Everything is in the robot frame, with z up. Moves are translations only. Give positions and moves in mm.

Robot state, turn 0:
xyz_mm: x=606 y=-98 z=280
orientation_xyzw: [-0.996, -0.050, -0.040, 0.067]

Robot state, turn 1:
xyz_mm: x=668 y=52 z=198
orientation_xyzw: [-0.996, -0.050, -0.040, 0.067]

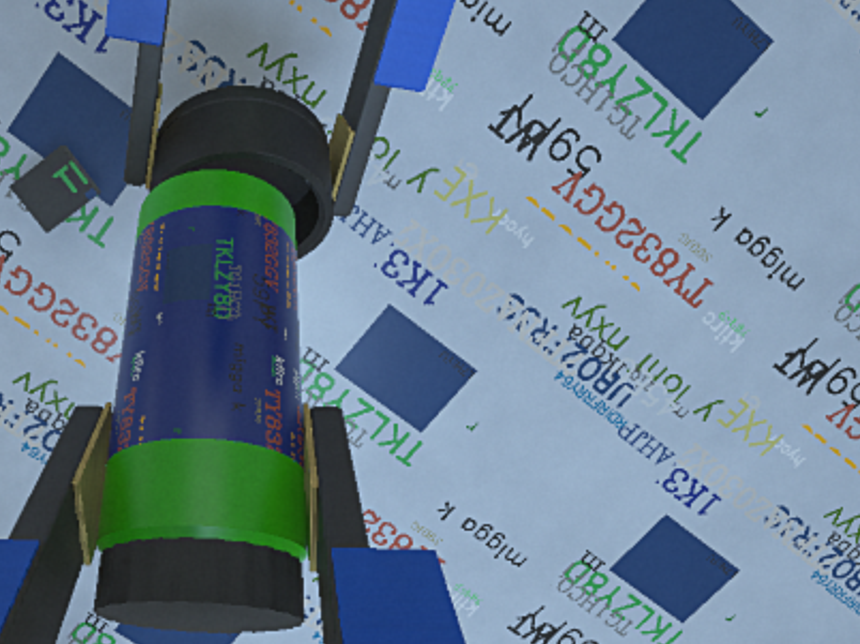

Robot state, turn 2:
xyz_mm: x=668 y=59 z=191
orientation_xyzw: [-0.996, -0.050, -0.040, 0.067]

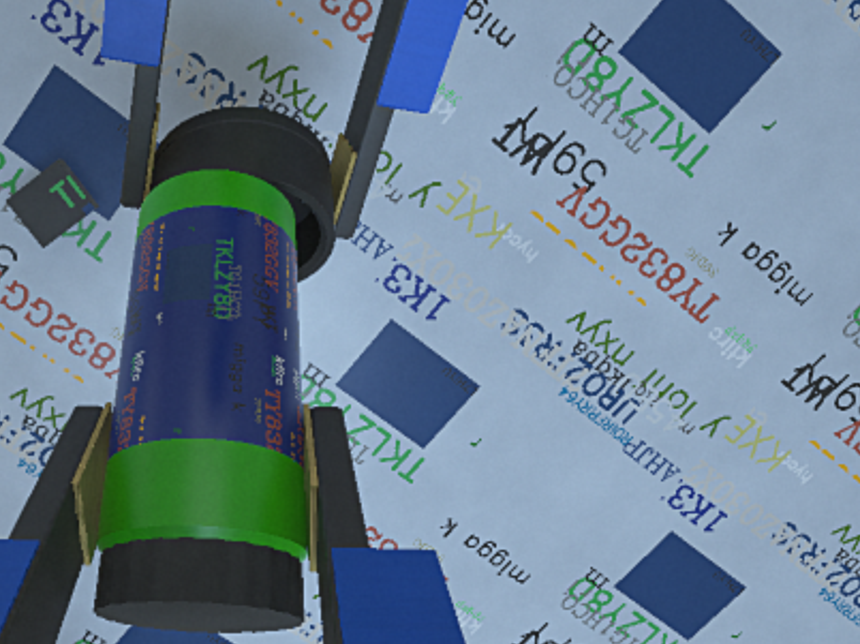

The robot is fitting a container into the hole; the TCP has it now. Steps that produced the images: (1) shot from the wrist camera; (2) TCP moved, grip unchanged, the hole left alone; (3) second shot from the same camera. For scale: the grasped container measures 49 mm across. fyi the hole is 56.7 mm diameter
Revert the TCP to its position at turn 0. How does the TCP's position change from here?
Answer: x=-62 y=-157 z=89

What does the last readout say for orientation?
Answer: [-0.996, -0.050, -0.040, 0.067]
